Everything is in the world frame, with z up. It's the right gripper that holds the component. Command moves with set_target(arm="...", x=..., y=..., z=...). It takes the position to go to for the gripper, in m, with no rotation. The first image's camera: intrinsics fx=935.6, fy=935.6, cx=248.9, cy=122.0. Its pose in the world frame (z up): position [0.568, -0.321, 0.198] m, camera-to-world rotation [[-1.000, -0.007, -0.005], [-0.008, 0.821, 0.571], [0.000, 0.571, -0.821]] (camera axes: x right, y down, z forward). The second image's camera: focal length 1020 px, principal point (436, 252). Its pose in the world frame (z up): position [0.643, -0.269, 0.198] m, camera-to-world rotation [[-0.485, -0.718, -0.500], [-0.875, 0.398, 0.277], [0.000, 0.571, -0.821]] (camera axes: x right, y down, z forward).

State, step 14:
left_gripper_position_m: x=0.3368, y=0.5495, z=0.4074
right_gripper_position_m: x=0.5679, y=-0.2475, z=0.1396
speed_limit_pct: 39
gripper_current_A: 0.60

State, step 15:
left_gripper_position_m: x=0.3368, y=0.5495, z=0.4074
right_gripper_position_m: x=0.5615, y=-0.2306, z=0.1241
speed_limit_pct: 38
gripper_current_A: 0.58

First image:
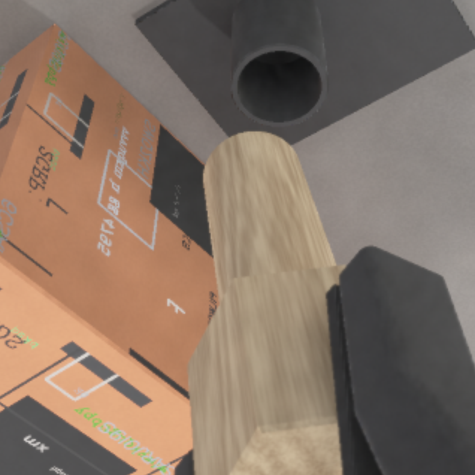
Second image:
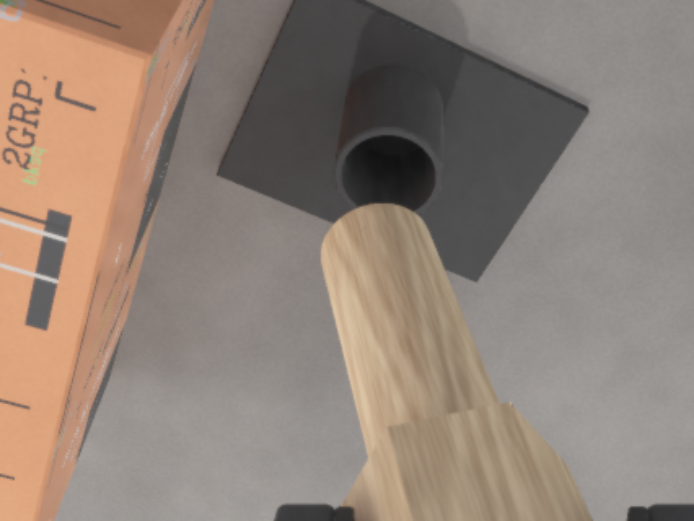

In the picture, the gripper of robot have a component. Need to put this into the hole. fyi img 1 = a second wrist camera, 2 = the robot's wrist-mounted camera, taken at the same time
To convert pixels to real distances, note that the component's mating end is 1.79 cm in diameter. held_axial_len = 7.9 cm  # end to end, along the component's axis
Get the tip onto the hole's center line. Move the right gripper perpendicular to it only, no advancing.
set_target(arm="right", x=0.5557, y=-0.2279, z=0.1241)
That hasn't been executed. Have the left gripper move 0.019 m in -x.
set_target(arm="left", x=0.3178, y=0.5495, z=0.4074)
